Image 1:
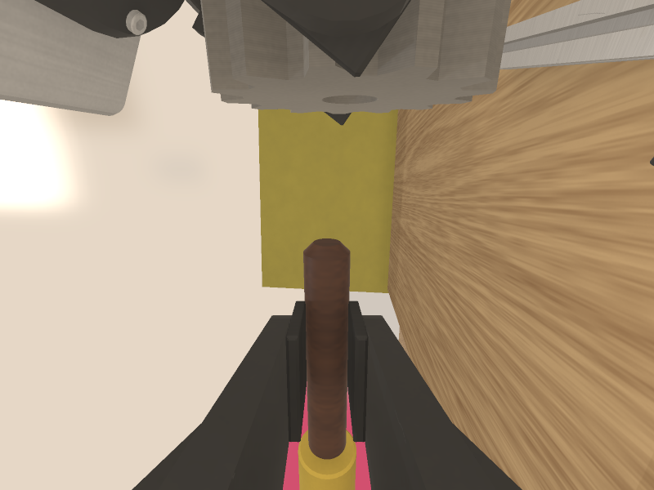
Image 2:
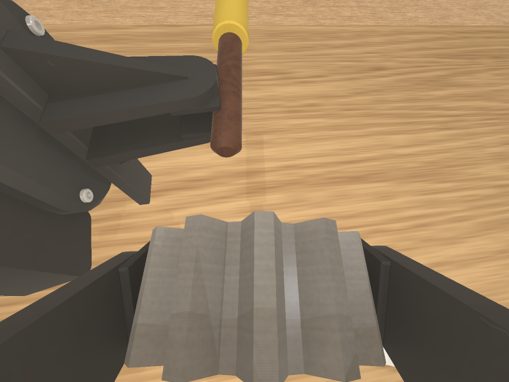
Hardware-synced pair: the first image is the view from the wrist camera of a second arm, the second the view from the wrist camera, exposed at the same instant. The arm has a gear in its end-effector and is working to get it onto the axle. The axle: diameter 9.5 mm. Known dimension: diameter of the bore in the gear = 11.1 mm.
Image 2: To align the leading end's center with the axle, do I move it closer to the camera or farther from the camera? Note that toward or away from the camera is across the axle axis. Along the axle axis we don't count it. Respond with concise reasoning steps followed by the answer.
Image 2: leading end at (255, 245), axle at (225, 152)
Image 1: leading end at (349, 99), axle at (326, 242)
Let g be the gap along the axis, d the offset away from image 2's camera, and s the offset to the right in image 2
s ≈ 8.3 mm
In image 2 it looks 23.8 mm out along the axis: 0.81 g + 0.58 d - 0.04 s = 23.8
In image 1 it looks 4.6 mm across the axis (right is positive): 1.0 d + 0.09 s = 4.6
Solving: g = 27.0 mm, d = 3.9 mm
So: Closer
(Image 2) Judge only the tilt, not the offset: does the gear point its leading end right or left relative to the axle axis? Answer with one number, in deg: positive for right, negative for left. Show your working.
Leading end at (255, 245)
20 mm back along its center line: (254, 335)
If it were straight, that would be at (257, 335)
The difference has a component of 2.7 px left
At about 4.45 px/mm, that's 2.7 / 4.45 = 0.6 mm
Its rear end leans asin(0.6 / 20) = 2° that way, so its leading end points right
So: 2
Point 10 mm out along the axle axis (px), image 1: (326, 191)
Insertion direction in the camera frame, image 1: [0.00, 0.96, 0.29]
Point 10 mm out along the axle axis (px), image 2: (224, 181)
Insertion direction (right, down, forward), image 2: [-0.02, -0.90, 0.44]
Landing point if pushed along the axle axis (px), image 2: (253, 159)
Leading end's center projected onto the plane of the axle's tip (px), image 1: (347, 232)
